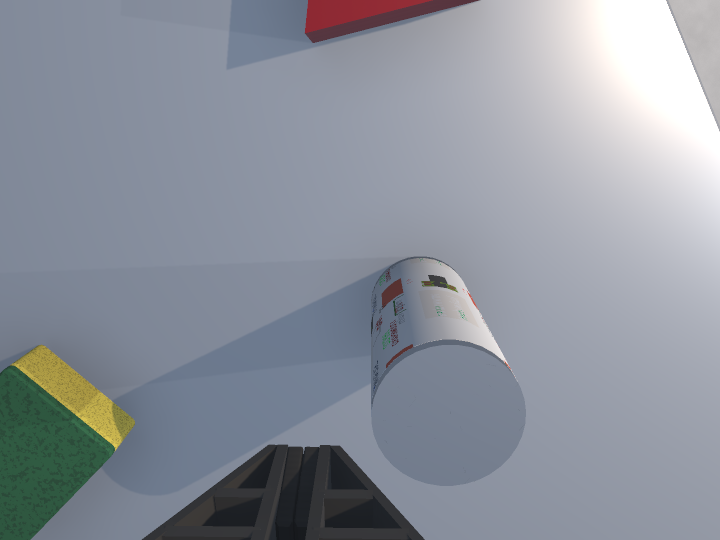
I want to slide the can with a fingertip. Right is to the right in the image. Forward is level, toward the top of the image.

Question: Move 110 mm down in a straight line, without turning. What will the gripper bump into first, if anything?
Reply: Nothing
